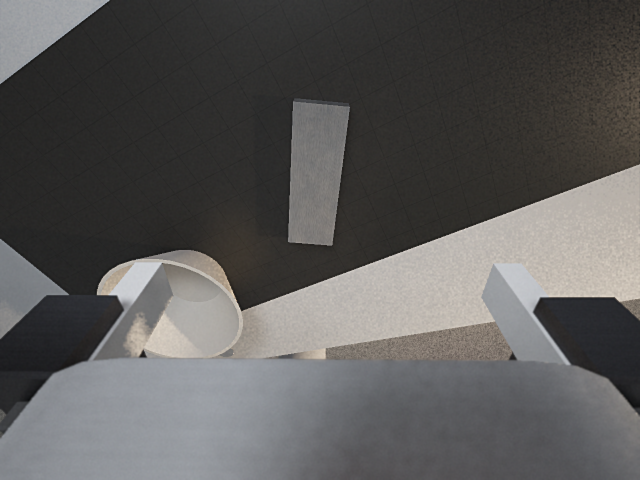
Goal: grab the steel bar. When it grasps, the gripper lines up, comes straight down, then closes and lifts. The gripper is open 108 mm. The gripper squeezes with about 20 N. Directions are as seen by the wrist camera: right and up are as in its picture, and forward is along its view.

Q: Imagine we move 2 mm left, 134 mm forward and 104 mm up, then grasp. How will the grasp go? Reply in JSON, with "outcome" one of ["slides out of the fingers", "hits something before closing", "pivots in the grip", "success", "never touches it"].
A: {"outcome": "pivots in the grip"}

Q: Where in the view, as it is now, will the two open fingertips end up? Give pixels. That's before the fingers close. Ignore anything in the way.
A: [249, 120] and [391, 119]
